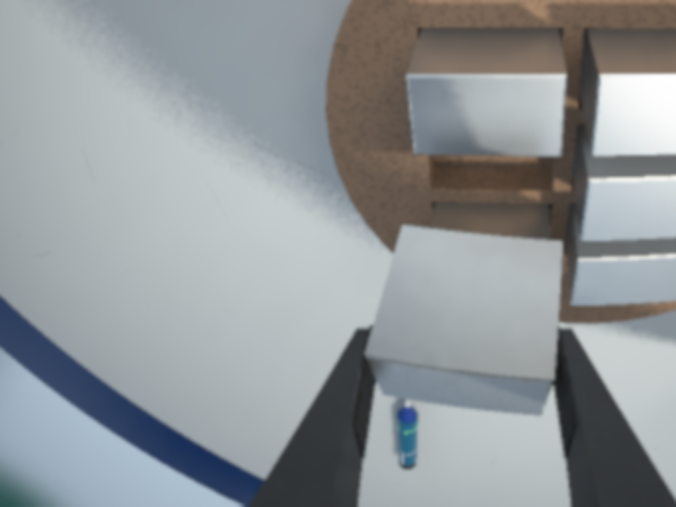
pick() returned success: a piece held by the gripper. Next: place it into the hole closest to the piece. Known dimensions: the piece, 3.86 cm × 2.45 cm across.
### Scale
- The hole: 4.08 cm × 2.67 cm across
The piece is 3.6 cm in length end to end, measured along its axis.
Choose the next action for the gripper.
Tilt the piece's rear end 4° to the right and 8° toward the viewer, pivoting on its leading end. Move the piece 0.8 mm to the right and 1.3 mm away from the viewer. Then push it straight in.
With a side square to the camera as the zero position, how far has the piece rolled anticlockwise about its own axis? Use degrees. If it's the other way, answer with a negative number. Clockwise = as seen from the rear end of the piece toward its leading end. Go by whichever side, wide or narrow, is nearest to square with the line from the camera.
5
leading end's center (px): (481, 260)
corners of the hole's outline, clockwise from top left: (424, 123), (558, 124), (553, 190), (430, 188)
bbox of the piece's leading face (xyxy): [405, 224, 560, 289]
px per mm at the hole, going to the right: 3.2
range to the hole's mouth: 17.9 cm
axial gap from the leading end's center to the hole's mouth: 44.3 mm
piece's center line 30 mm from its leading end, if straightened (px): (474, 359)
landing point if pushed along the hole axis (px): (489, 155)
